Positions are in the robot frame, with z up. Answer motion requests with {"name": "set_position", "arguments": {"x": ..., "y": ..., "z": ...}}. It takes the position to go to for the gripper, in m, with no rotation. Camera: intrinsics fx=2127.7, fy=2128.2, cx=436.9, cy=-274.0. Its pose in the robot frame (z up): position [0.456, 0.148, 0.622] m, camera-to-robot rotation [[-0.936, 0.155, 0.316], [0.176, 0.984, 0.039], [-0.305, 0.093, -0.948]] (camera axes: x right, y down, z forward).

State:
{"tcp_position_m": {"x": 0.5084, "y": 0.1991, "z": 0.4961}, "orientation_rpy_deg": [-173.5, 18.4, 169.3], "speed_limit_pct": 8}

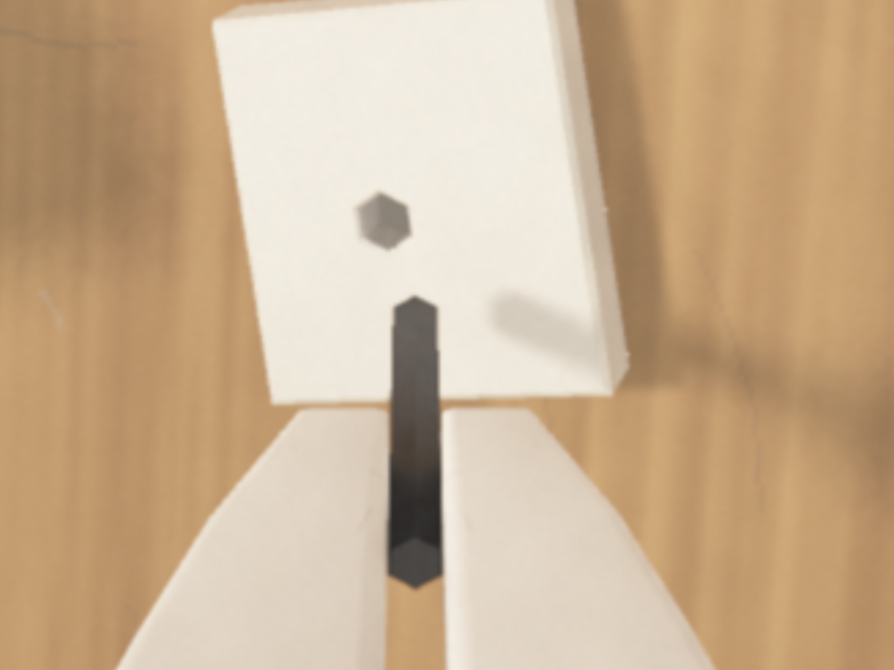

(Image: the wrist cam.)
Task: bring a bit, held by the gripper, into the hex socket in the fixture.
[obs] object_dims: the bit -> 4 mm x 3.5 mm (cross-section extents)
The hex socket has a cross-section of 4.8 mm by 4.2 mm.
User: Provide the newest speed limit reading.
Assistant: 8%
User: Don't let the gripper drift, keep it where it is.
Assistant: {"name": "set_position", "arguments": {"x": 0.5084, "y": 0.1991, "z": 0.4961}}
